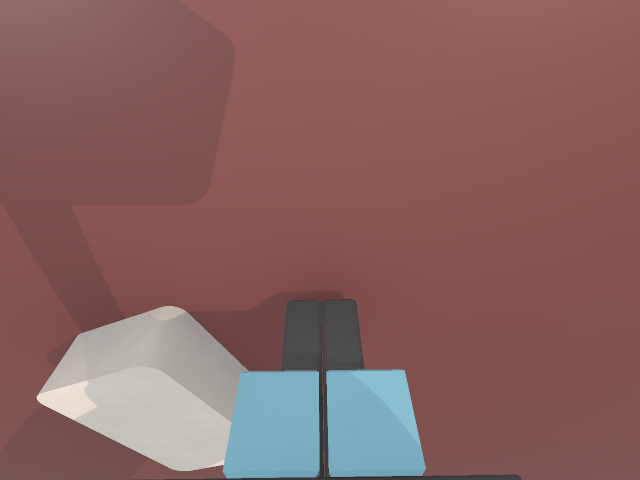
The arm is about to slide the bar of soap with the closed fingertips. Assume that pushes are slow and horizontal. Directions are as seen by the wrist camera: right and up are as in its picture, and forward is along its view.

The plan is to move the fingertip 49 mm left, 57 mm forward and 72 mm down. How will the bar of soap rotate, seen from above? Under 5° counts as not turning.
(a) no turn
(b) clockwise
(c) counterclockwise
b
